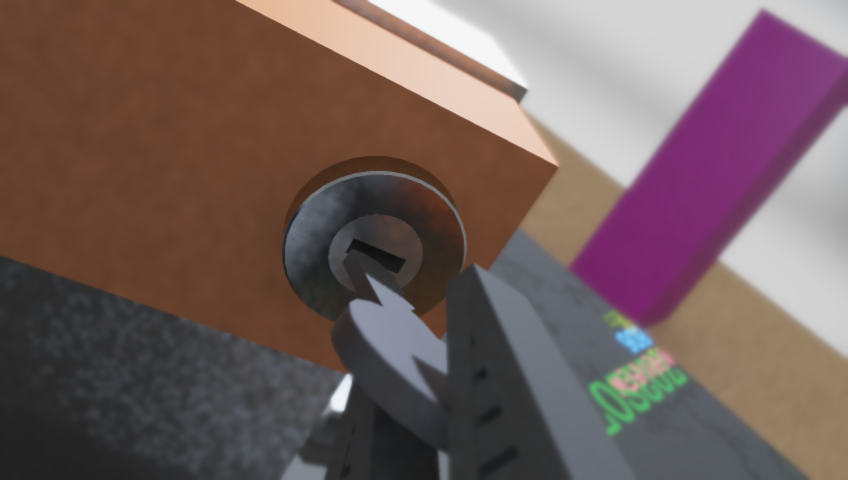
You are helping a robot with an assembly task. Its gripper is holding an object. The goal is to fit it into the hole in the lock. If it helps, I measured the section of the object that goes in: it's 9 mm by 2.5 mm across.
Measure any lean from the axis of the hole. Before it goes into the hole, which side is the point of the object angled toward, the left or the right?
It's angled toward the left.

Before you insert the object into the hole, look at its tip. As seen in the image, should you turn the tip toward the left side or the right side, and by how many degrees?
The right side, 9 degrees

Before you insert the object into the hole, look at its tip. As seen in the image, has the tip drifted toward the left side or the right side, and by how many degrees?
The left side, 9 degrees

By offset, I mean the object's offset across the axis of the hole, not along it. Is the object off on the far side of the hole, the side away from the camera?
No

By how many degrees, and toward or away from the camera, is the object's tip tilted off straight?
12 degrees, away from the camera.

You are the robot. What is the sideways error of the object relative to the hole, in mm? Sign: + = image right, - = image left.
-2 mm

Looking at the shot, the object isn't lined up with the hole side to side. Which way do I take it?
Right

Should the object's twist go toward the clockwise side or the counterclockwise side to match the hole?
counterclockwise

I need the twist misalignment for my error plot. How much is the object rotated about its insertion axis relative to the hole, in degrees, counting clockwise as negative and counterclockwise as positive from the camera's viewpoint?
-10°

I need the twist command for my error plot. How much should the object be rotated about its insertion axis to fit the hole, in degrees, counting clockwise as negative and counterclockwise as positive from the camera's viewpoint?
10°
